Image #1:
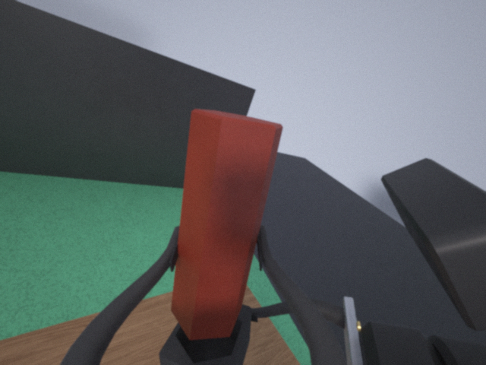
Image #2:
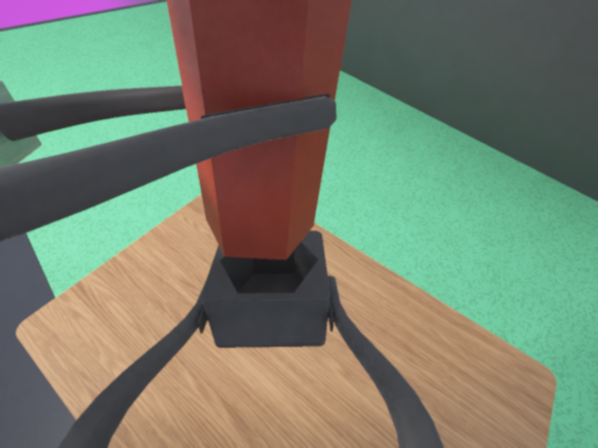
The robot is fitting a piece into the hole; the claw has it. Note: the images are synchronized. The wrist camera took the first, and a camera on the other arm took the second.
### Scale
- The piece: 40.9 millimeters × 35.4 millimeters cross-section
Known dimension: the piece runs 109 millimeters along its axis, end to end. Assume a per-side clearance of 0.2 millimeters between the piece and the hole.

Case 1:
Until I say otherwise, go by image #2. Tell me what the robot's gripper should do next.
Swing the piece's tail end 4 degrees left and 8 degrees to the far side, pivoting on its tip. Move the piece 2.2 mm right. Then slide it straight in.

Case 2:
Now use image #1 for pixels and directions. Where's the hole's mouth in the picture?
(209, 328)

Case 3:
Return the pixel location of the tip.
(207, 310)

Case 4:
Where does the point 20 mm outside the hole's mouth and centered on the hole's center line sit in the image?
(209, 304)

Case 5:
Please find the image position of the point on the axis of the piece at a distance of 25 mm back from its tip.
(213, 275)

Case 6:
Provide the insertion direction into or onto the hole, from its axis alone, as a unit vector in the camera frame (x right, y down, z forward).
[-0.03, 0.93, 0.36]

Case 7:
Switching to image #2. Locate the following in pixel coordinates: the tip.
(260, 224)

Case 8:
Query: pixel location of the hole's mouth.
(269, 260)

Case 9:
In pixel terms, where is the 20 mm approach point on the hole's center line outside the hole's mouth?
(266, 220)

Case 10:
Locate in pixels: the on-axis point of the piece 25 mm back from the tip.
(260, 168)

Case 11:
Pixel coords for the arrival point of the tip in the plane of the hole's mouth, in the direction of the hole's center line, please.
(263, 260)

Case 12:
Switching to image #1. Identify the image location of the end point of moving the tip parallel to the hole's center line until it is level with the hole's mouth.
(208, 332)
